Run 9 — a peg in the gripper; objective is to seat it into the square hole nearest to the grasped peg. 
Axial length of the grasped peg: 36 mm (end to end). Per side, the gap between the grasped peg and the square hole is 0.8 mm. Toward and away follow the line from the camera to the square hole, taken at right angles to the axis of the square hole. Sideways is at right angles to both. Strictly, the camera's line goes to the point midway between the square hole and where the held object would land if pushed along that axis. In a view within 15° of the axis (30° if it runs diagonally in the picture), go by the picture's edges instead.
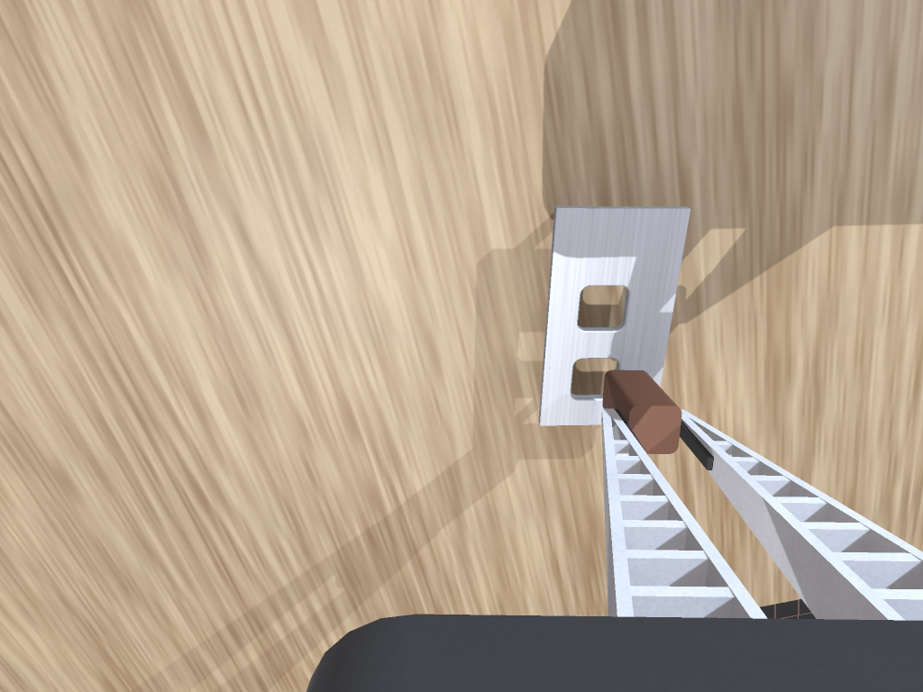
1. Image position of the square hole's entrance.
(595, 379)
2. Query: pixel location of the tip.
(625, 390)
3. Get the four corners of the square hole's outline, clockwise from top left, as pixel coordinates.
(574, 359), (620, 358), (615, 399), (570, 399)
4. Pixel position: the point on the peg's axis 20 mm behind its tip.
(640, 410)
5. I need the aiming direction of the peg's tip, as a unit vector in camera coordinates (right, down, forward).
[0.01, -0.27, 0.96]
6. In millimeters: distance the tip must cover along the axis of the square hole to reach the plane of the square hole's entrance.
10.5 mm
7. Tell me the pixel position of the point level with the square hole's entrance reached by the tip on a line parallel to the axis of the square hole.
(617, 377)
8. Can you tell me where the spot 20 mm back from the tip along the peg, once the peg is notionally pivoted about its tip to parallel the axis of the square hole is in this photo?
(642, 419)
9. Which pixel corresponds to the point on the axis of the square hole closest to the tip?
(601, 392)
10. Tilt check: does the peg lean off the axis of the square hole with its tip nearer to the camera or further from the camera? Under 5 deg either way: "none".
further
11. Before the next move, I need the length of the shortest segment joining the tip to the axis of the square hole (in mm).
8.6
